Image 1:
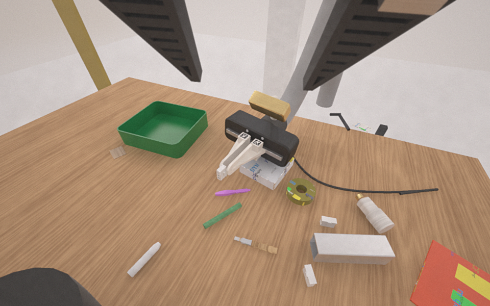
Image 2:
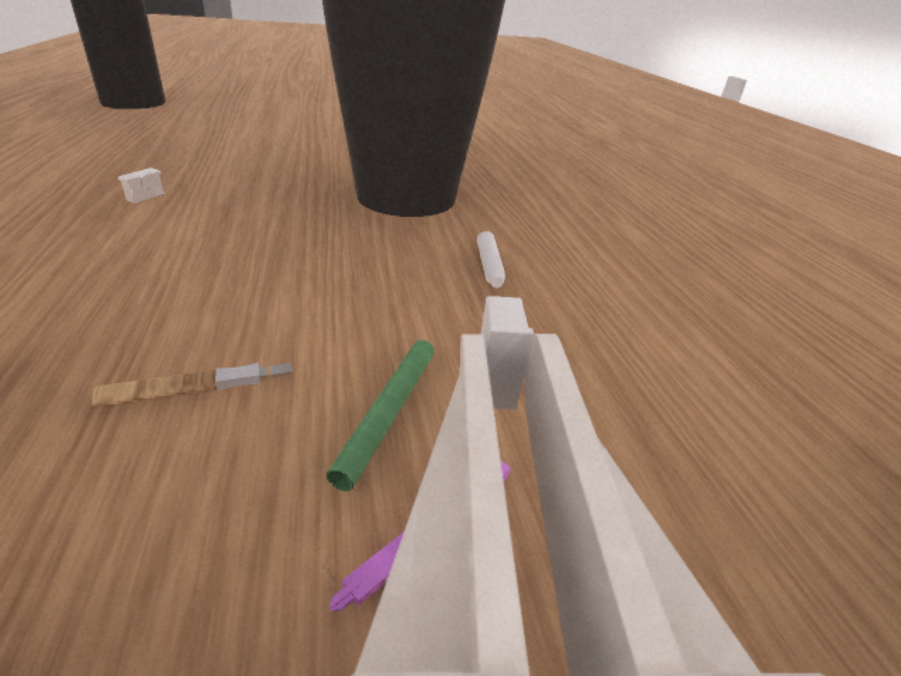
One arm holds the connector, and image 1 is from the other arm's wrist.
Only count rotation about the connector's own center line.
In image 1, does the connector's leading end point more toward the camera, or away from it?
Toward
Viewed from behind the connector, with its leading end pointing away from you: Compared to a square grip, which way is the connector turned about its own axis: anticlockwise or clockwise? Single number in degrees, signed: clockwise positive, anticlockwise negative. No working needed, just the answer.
+4
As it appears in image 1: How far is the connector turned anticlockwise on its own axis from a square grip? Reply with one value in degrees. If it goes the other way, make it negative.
+4
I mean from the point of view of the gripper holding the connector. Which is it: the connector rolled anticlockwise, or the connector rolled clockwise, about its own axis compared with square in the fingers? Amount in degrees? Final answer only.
4 degrees clockwise
